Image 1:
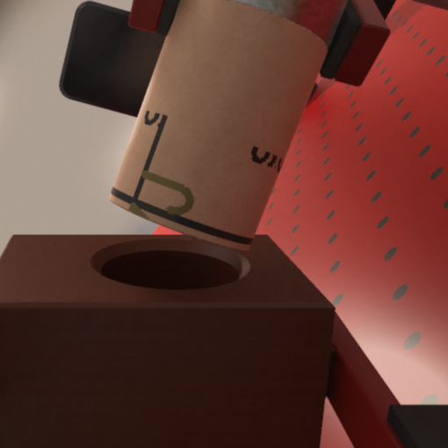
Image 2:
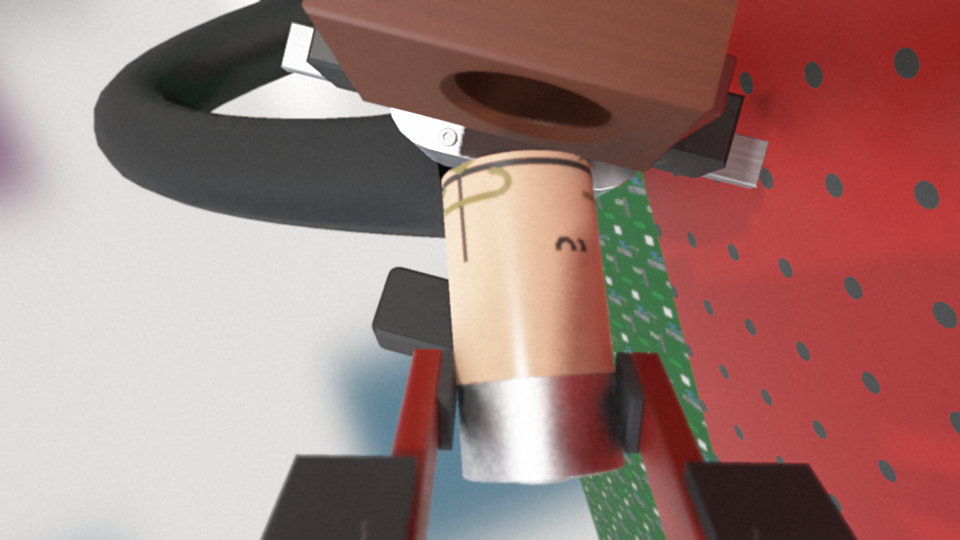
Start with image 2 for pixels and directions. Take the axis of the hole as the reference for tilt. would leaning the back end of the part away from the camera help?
yes
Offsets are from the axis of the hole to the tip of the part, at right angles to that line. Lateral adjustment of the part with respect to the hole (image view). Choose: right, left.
Left
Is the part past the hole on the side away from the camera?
Yes
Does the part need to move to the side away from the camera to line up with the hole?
No
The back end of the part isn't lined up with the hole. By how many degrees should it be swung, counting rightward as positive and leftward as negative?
-19°
